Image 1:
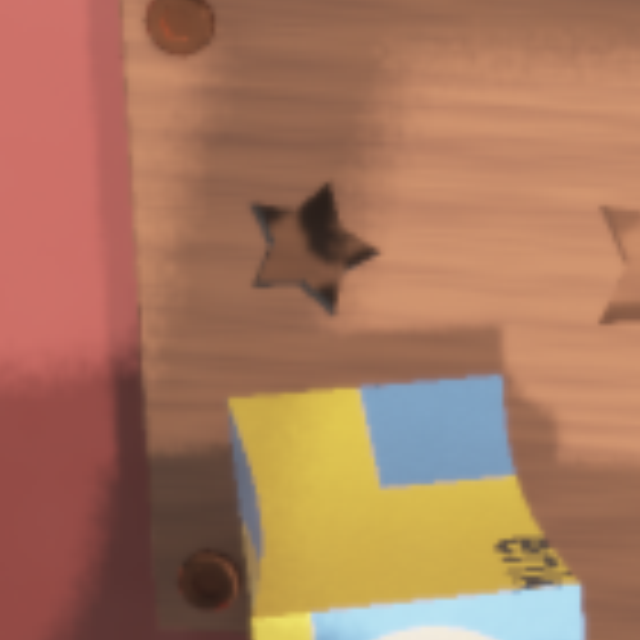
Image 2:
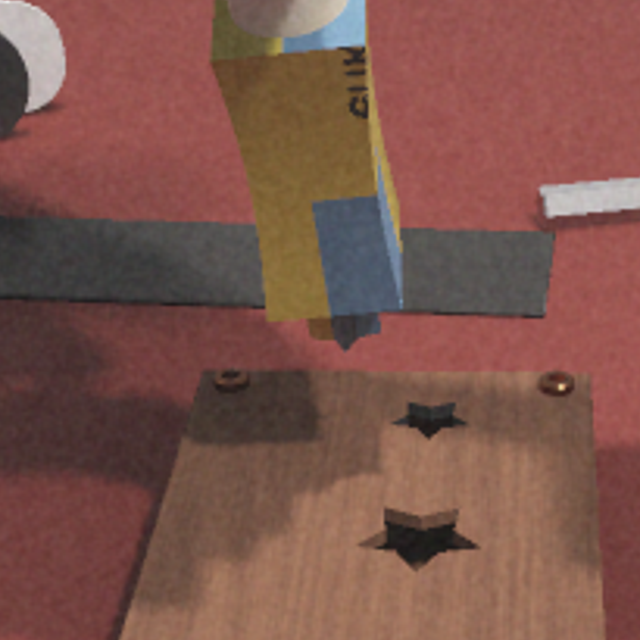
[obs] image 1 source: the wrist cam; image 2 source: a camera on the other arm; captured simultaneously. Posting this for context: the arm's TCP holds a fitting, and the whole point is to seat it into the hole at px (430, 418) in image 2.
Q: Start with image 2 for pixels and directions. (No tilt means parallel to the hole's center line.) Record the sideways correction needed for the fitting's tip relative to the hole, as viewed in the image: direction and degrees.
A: Left, 5°

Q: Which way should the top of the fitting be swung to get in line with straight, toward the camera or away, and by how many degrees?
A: Away from the camera, 16°

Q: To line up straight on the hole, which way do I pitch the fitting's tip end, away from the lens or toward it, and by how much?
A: Toward the lens, 16°

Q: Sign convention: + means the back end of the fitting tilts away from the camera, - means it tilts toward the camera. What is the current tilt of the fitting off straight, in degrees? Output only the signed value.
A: -16

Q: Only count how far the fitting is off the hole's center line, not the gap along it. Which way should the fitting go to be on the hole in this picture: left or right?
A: right

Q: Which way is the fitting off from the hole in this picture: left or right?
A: left

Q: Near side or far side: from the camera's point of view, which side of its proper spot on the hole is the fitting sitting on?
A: Near side

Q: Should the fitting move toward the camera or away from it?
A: away
